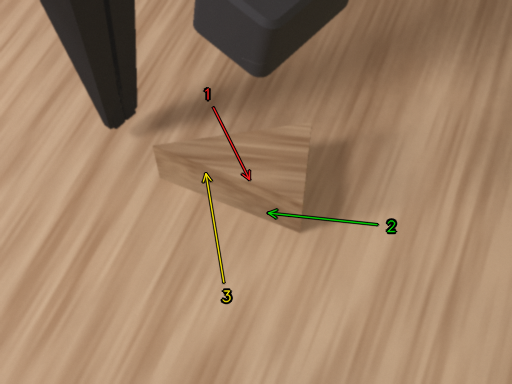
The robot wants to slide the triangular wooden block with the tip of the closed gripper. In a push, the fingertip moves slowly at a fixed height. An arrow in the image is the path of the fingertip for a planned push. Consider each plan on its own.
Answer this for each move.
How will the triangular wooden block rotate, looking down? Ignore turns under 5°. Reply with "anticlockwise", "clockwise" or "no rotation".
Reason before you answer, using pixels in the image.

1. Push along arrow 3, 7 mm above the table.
Center of mass: (255, 172)
Path: (223, 282) to (205, 173)
Looking along the push, its line passes 22 mm left of the center of mass.
Pushing on the left turns it clockwise.
Answer: clockwise

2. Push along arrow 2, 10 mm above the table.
Center of mass: (255, 172)
Path: (377, 224) to (268, 213)
Looking along the push, its line passes 18 mm left of the center of mass.
Pushing on the left turns it clockwise.
Answer: clockwise
